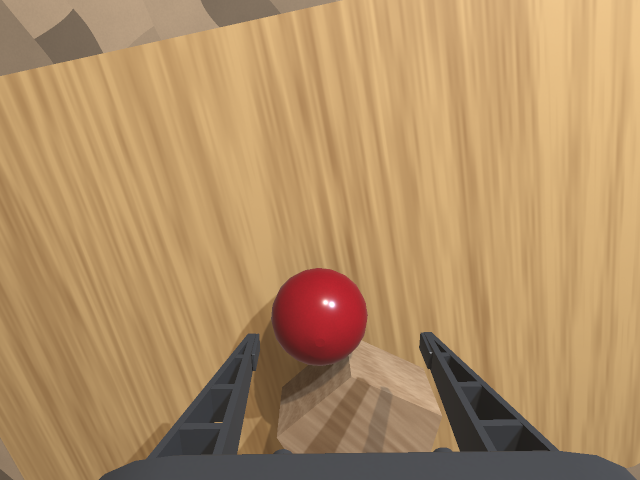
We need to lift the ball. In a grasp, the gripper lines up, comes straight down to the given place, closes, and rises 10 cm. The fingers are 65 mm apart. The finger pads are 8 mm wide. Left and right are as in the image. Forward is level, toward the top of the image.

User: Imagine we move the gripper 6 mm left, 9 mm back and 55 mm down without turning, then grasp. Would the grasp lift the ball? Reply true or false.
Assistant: true
